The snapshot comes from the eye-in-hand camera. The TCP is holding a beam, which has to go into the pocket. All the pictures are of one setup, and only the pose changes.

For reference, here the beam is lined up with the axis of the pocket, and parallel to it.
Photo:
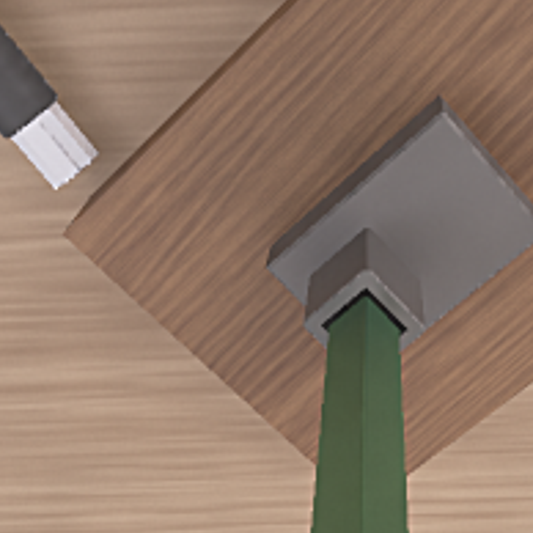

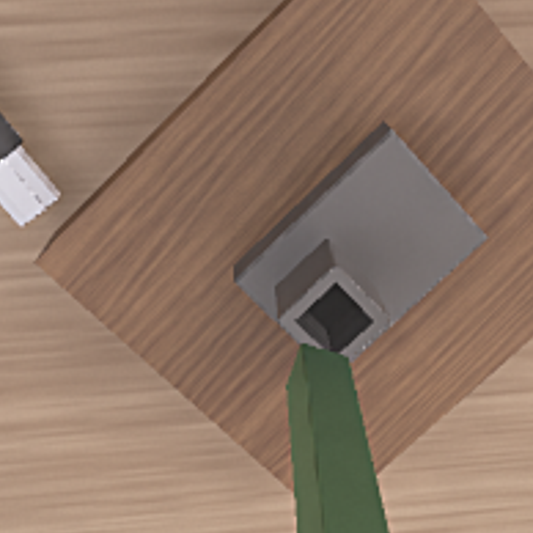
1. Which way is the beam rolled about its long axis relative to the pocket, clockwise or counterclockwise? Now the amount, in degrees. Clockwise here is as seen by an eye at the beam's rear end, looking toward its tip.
27.6° counterclockwise
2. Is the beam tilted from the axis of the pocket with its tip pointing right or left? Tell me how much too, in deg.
1.1° right
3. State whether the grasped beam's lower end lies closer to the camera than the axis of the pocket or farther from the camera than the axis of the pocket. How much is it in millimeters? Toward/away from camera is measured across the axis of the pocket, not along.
3 mm farther
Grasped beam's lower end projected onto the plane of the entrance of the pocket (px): [311, 341]
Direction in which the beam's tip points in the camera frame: [-0.10, -0.41, 0.91]

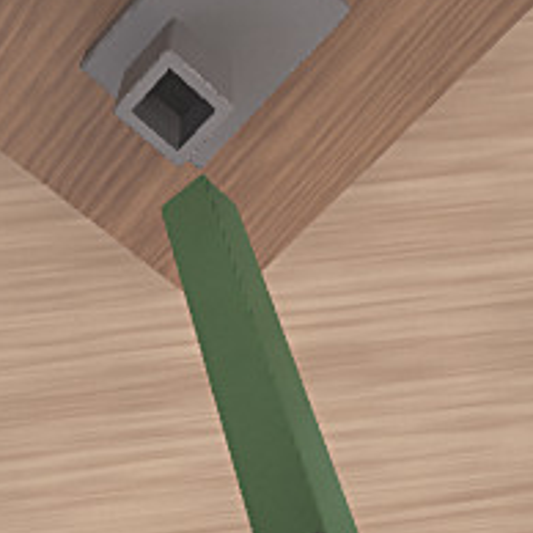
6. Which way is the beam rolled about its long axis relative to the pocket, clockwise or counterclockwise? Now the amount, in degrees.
8.2° clockwise
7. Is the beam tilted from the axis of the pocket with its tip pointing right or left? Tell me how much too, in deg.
12.9° left
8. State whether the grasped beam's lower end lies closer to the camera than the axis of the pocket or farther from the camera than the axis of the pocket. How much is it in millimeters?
4 mm farther
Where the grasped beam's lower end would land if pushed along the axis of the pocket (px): [204, 134]
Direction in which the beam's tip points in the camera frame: [-0.29, -0.69, 0.67]

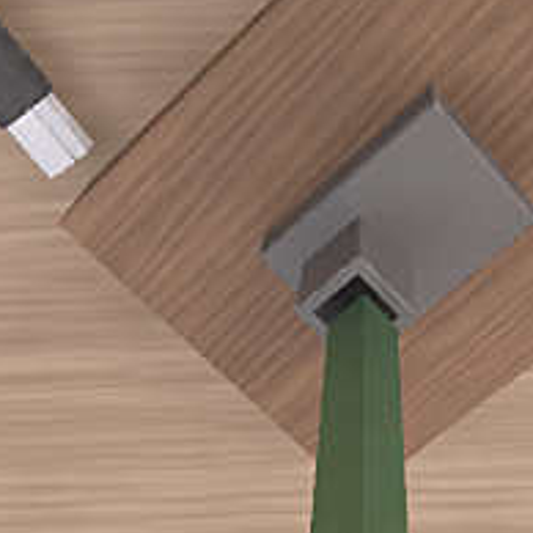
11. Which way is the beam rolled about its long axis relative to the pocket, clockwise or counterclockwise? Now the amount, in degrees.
0.0°
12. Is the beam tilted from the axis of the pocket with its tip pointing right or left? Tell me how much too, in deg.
0.1° left
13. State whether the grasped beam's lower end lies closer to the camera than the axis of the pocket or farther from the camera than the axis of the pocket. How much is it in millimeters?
1 mm farther
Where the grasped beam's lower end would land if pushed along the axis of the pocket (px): [363, 319]
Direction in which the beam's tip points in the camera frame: [0.00, -0.50, 0.87]

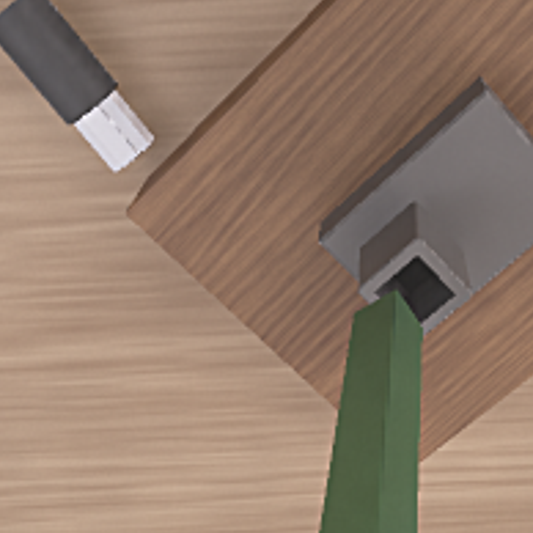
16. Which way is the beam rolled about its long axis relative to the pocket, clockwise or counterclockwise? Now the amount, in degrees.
10.0° clockwise
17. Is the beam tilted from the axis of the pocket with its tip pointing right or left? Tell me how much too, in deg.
3.0° right
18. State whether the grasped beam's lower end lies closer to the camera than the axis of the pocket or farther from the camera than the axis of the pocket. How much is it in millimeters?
2 mm closer
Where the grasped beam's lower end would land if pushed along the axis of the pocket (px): [387, 286]
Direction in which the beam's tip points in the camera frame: [0.05, -0.51, 0.86]
